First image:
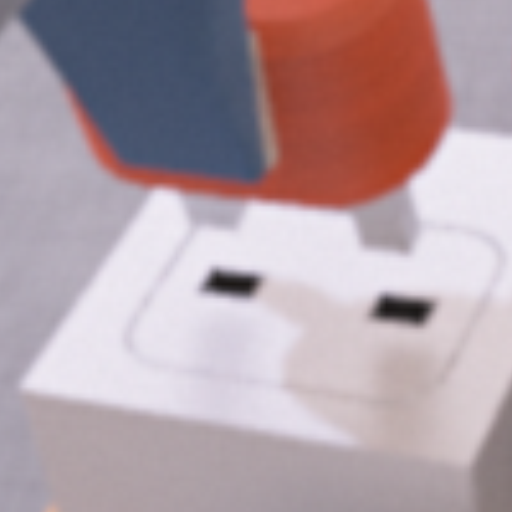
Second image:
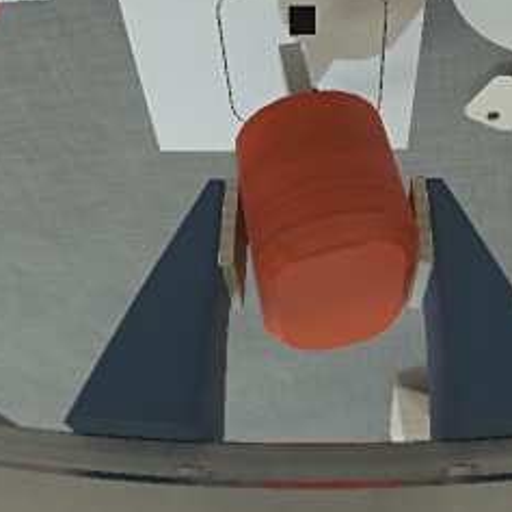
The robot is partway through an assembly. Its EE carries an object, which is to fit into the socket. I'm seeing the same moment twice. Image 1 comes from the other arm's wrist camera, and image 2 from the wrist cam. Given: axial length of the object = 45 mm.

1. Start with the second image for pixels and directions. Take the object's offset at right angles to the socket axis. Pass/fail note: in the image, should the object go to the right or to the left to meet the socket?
To the right
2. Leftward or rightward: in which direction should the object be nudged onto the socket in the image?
Rightward
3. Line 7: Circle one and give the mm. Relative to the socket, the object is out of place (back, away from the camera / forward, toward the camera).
Back, away from the camera, 1.2 mm
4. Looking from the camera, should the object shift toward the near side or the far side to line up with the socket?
Near side
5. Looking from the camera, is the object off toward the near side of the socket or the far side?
Far side
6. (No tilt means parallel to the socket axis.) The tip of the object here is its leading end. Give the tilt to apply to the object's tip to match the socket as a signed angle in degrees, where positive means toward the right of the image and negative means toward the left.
+11°
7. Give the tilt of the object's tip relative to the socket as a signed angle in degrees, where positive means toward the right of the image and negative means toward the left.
-11°
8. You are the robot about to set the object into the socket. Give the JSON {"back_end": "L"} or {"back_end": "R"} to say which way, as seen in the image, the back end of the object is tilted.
{"back_end": "R"}
